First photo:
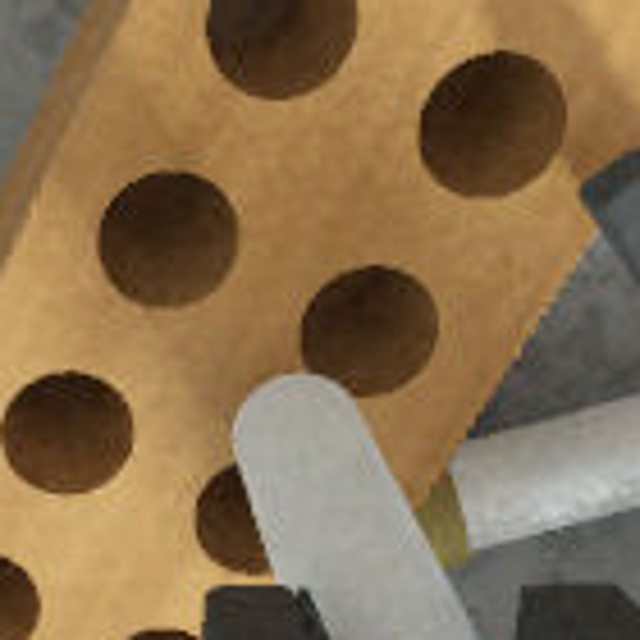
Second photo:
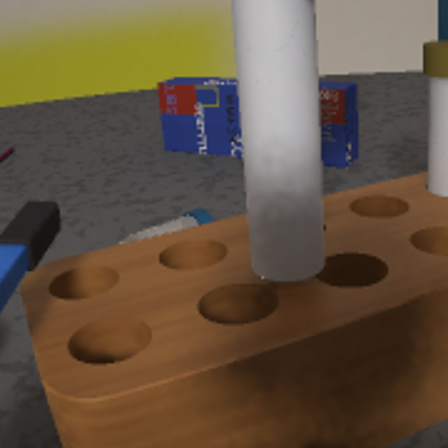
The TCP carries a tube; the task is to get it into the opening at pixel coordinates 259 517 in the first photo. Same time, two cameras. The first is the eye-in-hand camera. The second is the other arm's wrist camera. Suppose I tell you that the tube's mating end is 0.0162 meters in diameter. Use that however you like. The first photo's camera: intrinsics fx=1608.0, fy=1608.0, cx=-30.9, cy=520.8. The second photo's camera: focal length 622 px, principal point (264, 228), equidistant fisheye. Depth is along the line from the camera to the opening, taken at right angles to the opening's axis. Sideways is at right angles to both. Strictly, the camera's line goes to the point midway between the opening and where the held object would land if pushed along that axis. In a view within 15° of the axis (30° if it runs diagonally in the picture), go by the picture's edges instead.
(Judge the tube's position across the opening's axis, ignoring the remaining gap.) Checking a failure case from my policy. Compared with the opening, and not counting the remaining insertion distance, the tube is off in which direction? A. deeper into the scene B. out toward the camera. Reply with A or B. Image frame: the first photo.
B
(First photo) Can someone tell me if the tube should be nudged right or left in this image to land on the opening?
It should be nudged left.
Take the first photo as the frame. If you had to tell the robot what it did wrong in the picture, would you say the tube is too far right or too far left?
I'd say it's too far right.
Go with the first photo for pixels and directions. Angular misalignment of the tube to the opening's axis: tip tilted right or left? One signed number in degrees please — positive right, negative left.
0
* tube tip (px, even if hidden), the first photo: (294, 430)
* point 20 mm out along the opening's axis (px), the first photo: (283, 589)
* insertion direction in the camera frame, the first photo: [0.02, -0.44, 0.90]
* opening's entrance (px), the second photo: (238, 302)
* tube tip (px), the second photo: (288, 268)
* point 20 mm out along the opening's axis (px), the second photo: (229, 215)
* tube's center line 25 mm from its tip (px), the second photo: (282, 160)
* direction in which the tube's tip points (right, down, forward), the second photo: [0.06, 0.92, 0.40]
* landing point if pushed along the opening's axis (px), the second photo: (289, 280)
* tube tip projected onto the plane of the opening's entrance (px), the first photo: (290, 420)
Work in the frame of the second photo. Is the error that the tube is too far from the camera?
Yes
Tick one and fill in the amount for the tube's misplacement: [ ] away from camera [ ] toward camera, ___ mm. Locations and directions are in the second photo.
Away from camera, 8.4 mm
